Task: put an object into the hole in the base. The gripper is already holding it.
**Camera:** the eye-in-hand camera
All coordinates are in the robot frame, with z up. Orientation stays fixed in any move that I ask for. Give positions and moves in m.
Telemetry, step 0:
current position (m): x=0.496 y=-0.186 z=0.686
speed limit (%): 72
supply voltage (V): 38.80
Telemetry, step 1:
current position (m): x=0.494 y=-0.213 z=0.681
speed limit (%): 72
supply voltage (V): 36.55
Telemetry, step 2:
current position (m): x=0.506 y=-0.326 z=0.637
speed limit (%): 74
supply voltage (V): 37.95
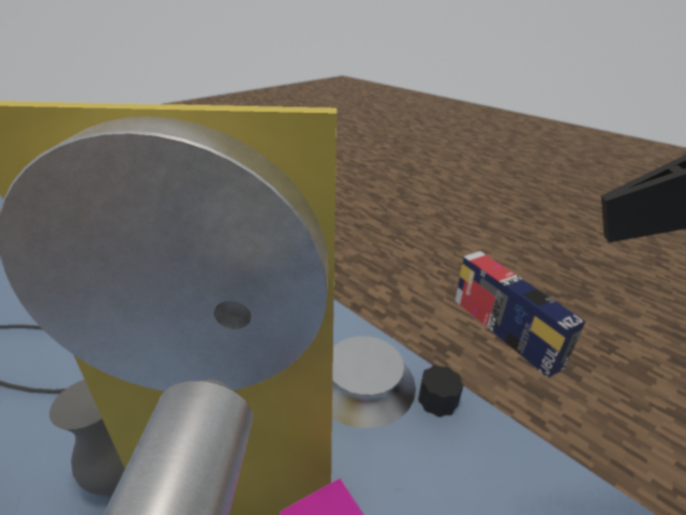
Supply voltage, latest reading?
37.95 V
